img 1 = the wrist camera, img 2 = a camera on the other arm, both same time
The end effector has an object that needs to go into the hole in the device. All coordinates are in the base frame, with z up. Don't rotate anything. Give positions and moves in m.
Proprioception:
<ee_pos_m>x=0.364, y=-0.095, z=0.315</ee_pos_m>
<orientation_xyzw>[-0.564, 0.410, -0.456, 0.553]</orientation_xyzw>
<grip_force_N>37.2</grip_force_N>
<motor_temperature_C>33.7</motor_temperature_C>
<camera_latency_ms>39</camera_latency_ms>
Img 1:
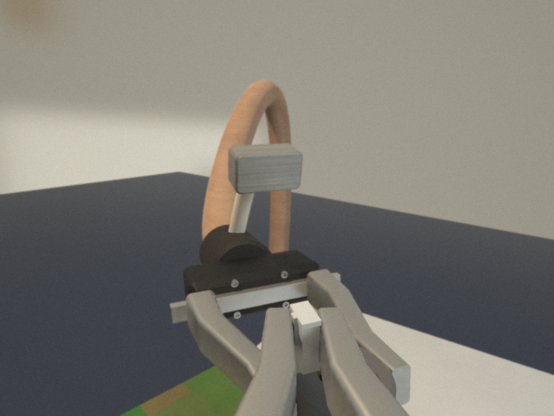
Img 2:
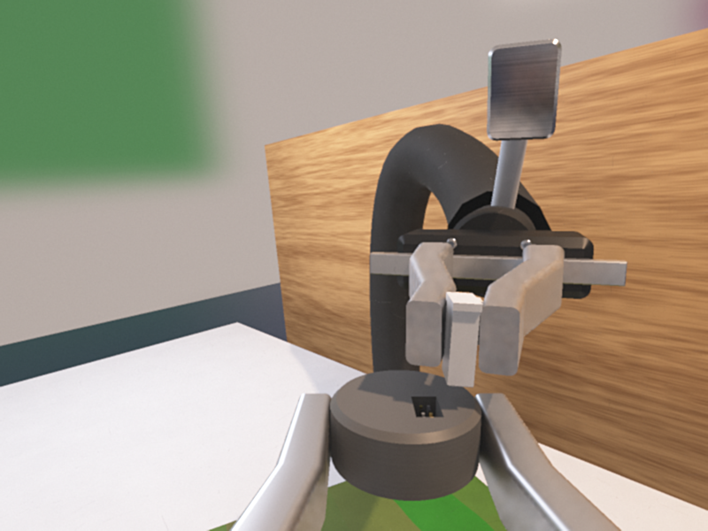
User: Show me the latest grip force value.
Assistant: 37.2 N
